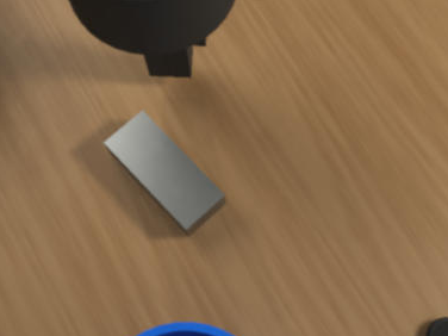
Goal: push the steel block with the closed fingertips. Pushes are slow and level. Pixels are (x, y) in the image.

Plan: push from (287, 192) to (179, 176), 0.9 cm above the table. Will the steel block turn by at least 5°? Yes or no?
Yes
